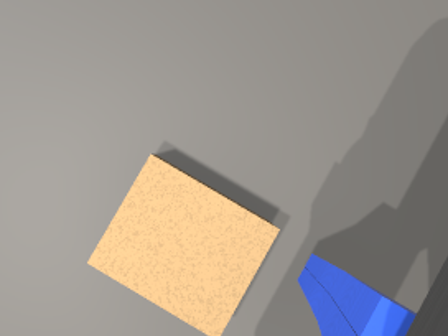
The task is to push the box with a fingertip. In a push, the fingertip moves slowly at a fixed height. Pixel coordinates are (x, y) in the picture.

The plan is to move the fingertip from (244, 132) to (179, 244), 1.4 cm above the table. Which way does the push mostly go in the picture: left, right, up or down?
down

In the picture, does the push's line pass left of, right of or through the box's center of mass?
Through it

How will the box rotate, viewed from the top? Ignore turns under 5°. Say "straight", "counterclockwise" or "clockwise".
straight
